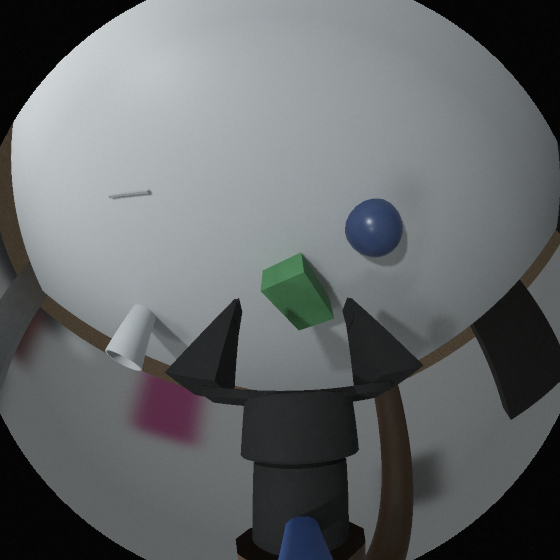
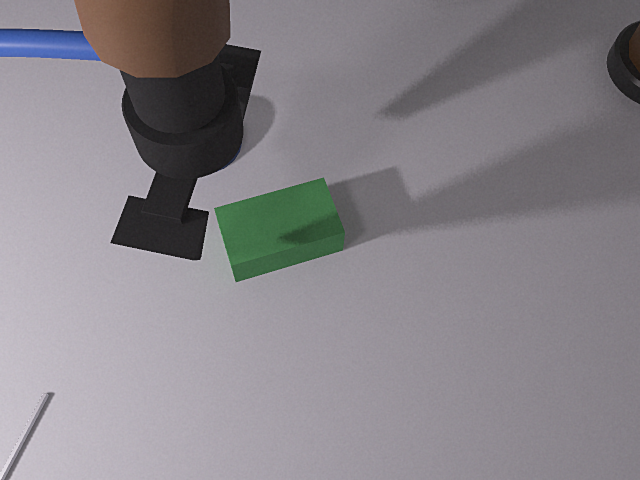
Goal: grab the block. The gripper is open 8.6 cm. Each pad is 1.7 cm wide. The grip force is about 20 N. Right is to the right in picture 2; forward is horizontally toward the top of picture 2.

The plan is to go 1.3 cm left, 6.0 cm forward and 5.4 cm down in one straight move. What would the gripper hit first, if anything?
The dome
